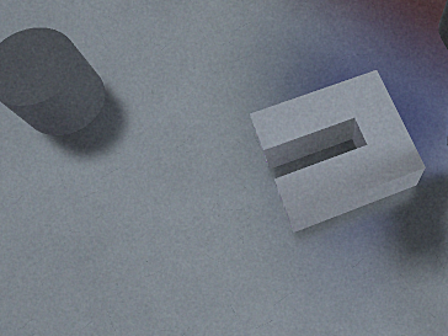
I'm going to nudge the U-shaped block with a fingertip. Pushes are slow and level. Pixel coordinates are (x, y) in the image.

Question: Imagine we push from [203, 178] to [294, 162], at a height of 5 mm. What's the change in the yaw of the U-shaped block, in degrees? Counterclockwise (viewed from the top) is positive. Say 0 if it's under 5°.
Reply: 0
